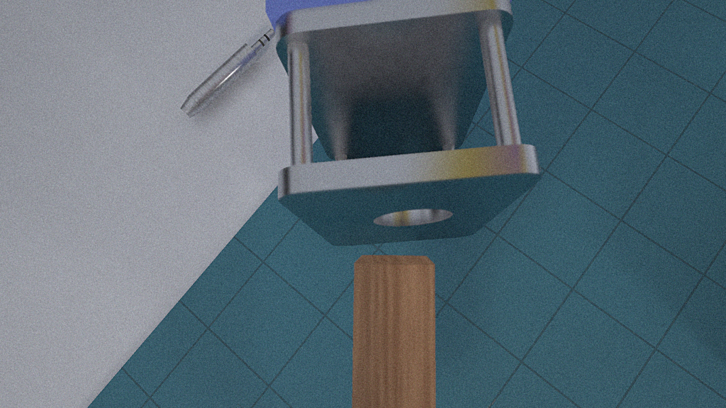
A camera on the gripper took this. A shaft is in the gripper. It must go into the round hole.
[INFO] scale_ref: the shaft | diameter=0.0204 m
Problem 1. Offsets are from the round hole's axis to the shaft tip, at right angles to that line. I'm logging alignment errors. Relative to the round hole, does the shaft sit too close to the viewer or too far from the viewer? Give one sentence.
It sits too close to the viewer.
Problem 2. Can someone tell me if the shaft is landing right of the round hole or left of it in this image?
It's landing left of it.
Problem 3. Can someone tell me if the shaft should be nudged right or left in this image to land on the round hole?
It should be nudged right.
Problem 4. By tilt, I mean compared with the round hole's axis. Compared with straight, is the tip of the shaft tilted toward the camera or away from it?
The tip is tilted 7° toward the camera.
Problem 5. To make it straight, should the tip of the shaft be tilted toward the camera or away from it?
The tip should be tilted 7° away from the camera.
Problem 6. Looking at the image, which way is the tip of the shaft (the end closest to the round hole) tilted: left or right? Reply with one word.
right
